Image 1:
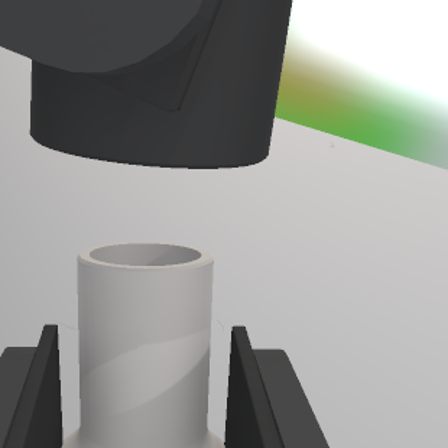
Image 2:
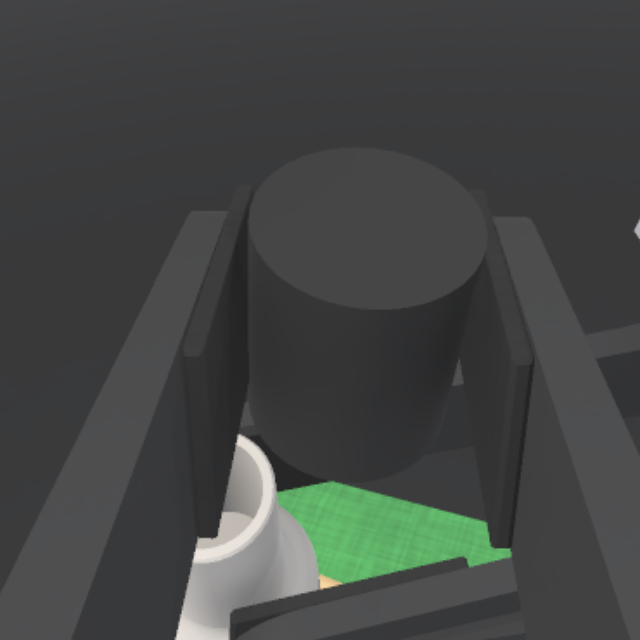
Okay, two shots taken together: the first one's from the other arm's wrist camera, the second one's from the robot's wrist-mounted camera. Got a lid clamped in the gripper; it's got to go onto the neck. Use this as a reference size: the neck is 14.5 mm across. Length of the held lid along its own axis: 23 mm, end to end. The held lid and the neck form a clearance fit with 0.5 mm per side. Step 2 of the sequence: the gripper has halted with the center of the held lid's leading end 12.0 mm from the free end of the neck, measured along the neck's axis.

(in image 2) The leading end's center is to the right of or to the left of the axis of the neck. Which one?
Right

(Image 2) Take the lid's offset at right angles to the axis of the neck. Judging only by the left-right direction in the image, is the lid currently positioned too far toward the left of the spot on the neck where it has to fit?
No

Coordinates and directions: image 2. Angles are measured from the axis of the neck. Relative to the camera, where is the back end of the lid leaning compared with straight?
Away from the camera

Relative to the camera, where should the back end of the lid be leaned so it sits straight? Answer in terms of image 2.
Toward the camera

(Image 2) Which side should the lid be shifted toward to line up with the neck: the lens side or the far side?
the lens side

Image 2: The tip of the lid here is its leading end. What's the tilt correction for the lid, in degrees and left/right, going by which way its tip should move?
5° right

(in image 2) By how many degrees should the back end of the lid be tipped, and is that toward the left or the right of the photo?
5°, toward the left.
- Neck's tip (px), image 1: x=145, y=253
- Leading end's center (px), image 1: x=149, y=145
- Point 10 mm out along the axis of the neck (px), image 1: x=146, y=157
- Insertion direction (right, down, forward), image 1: [0.00, 0.95, 0.31]
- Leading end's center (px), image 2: x=346, y=395
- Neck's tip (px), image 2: x=206, y=491
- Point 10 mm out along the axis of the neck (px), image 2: x=193, y=445
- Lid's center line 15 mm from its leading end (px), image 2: x=359, y=289
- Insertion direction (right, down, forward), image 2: [0.01, 0.69, 0.72]
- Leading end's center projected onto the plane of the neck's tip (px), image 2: x=346, y=454
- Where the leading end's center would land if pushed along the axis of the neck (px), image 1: x=147, y=289
